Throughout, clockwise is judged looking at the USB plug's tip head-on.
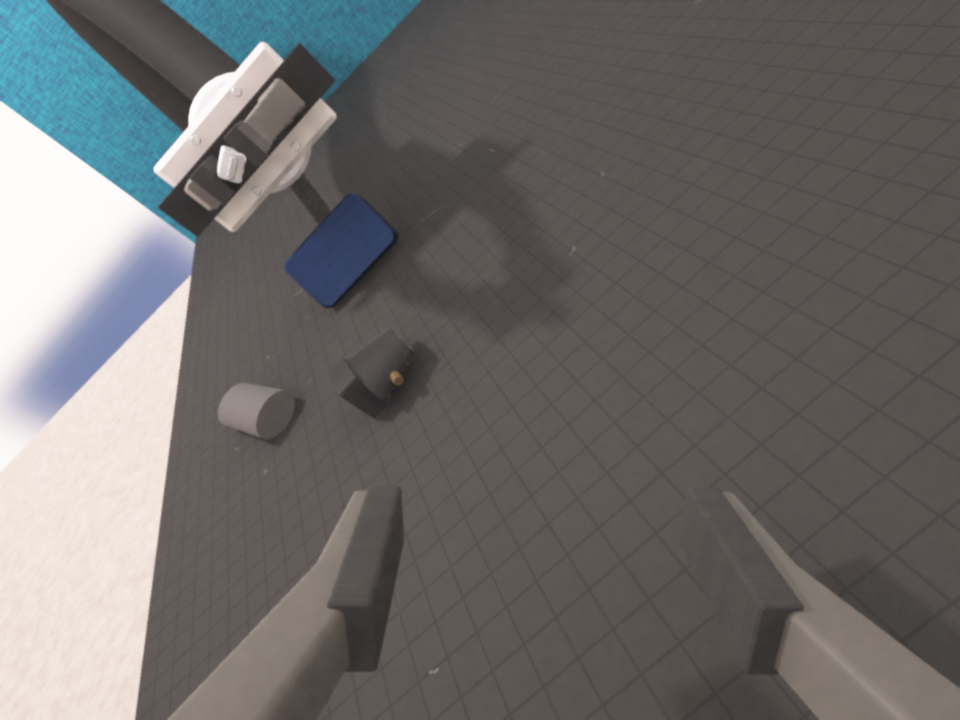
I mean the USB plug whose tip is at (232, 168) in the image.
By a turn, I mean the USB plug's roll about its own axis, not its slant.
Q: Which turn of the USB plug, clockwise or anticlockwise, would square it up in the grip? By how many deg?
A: Clockwise, 26°
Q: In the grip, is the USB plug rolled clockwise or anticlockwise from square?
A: Anticlockwise
